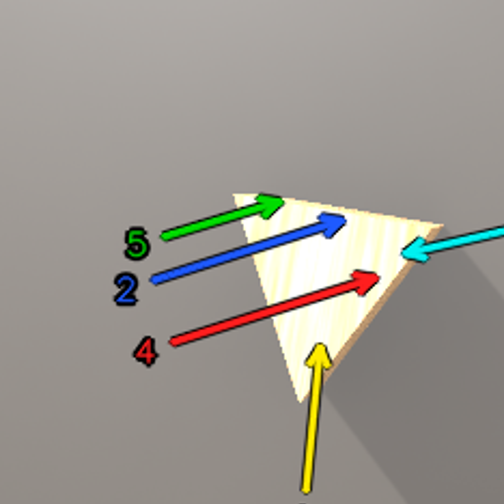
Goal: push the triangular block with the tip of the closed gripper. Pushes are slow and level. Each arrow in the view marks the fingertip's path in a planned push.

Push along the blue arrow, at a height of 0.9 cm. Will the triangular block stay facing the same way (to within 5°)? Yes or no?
No
